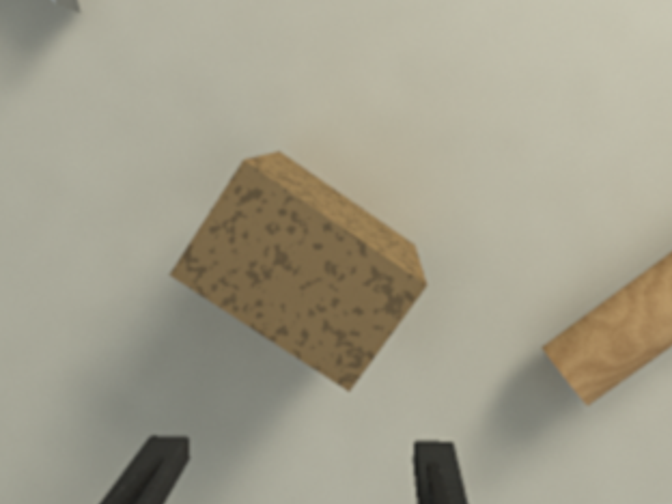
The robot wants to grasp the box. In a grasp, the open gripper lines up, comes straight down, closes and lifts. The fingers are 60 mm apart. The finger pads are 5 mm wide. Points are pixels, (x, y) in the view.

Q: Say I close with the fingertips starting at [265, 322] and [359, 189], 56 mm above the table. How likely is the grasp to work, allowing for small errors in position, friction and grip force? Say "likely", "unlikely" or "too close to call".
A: likely
